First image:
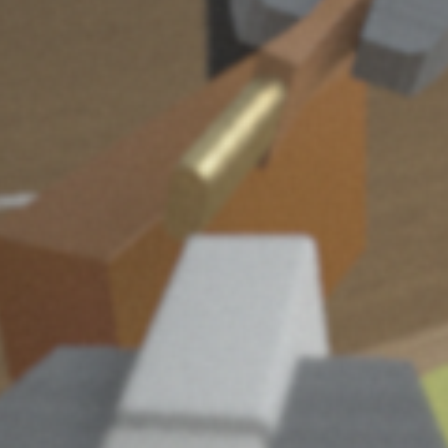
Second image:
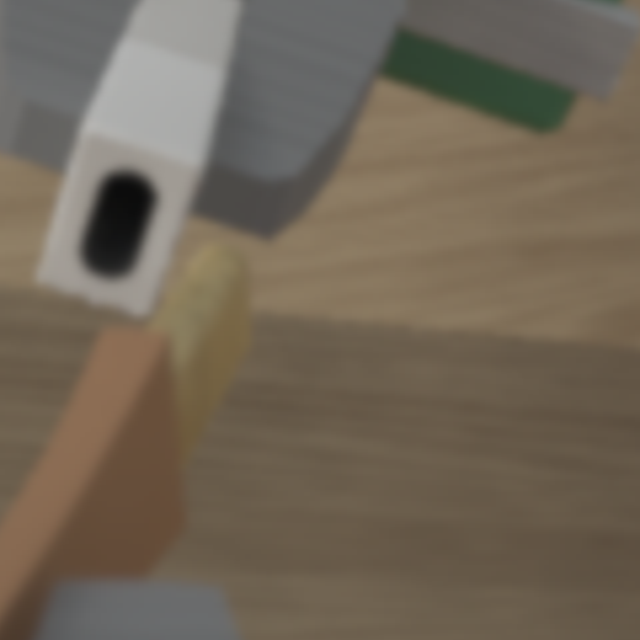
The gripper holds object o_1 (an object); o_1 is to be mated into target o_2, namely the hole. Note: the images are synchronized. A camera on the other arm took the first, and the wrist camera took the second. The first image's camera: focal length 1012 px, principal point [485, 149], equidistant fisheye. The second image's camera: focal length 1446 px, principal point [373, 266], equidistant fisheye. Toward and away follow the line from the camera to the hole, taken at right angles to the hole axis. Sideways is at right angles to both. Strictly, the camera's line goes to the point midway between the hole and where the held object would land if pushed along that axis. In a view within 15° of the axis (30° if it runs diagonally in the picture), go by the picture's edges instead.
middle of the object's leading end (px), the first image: [185, 205]
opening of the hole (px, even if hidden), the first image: [262, 311]
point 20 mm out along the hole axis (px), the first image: [307, 165]
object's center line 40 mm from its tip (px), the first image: [345, 13]
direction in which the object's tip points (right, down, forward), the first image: [-0.19, 0.48, -0.86]
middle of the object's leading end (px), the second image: [224, 299]
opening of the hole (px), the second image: [117, 225]
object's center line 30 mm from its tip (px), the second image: [51, 591]
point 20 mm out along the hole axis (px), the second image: [64, 388]
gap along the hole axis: 0.0095 m
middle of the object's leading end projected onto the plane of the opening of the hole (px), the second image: [237, 229]
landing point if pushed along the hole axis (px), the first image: [150, 278]
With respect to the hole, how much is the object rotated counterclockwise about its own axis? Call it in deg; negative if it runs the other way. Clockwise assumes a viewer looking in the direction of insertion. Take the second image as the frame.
+21
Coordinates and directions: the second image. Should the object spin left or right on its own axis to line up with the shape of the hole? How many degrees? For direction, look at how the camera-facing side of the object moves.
right, 21 deg
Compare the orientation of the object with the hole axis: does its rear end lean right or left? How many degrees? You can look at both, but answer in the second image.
left, 11 deg
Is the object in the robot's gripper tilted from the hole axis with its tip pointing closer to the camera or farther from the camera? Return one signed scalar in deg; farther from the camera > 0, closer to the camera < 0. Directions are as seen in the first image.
+5
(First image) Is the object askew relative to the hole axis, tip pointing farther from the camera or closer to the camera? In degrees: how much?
farther, 5 deg
